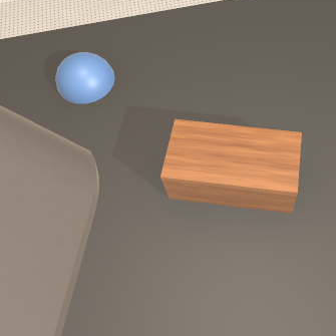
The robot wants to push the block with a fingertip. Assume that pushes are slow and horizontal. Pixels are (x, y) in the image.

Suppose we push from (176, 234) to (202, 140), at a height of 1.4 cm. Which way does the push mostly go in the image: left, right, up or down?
up

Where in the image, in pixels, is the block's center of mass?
(233, 166)

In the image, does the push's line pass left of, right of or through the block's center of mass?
Left of it

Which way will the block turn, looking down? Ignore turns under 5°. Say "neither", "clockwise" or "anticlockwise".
clockwise
